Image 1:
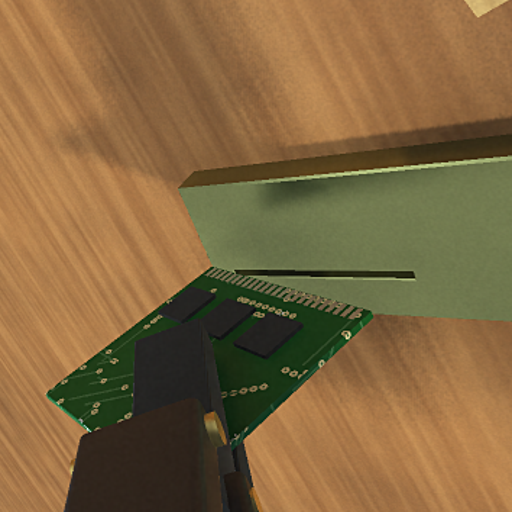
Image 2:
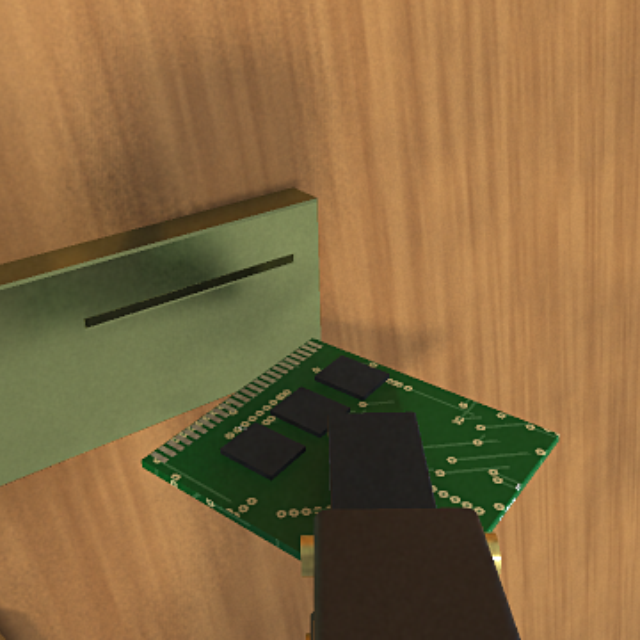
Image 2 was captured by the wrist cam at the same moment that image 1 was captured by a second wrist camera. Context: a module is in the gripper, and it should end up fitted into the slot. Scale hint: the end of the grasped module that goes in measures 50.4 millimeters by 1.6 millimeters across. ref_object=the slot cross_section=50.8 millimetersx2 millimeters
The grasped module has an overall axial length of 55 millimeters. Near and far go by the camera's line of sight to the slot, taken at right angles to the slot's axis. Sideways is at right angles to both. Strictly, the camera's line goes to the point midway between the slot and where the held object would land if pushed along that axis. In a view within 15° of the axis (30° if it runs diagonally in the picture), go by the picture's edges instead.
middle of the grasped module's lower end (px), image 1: (282, 288)
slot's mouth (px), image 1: (315, 274)
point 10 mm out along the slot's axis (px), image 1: (301, 298)
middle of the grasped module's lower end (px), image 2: (235, 395)
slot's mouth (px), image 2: (197, 289)
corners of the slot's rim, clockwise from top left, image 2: (86, 319), (293, 254), (294, 262), (87, 328)
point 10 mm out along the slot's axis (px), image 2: (221, 305)
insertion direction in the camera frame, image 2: [-0.55, -0.27, 0.79]
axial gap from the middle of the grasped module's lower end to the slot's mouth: 22.5 mm
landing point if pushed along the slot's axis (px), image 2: (182, 348)
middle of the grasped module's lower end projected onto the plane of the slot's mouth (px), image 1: (317, 233)
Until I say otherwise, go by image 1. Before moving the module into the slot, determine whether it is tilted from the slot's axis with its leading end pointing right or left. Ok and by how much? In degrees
14° right
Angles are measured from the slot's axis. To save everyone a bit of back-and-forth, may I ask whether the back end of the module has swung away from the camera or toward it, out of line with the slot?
Away
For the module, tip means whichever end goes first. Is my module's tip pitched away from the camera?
No.
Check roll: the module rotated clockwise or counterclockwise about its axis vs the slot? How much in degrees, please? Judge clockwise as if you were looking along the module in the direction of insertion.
0°
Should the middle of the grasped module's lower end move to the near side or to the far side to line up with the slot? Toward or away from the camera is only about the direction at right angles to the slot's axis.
far side
